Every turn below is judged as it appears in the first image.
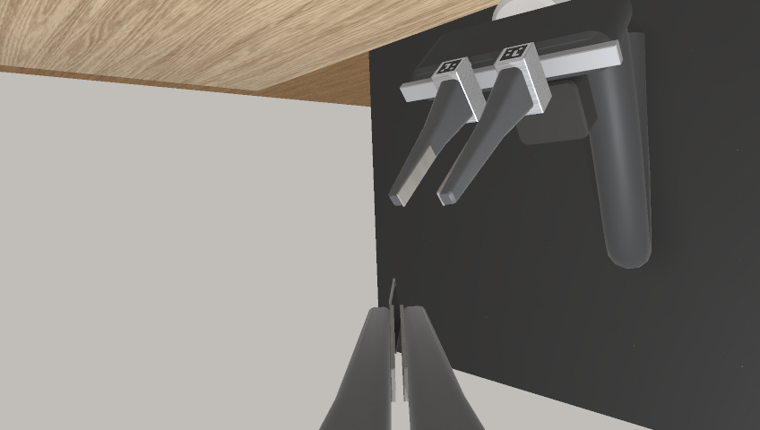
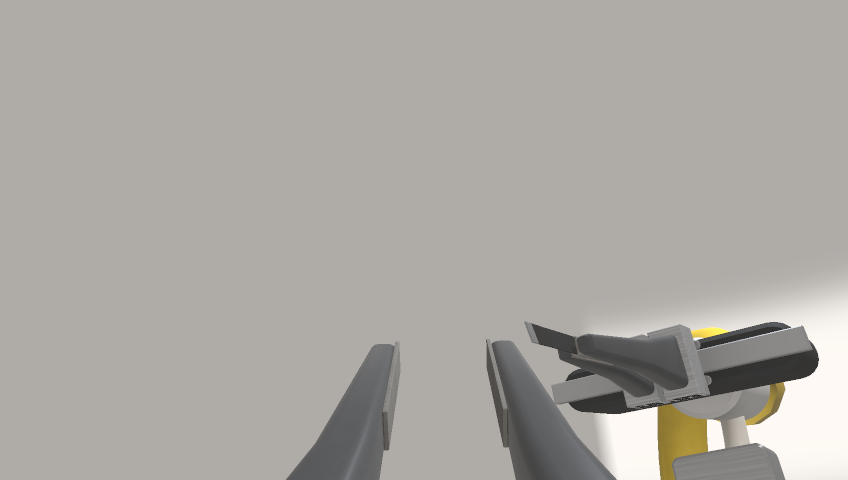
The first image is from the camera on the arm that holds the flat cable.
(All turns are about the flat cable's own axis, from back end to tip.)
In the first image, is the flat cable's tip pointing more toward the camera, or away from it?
Away
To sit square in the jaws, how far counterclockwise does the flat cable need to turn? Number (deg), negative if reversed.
+12
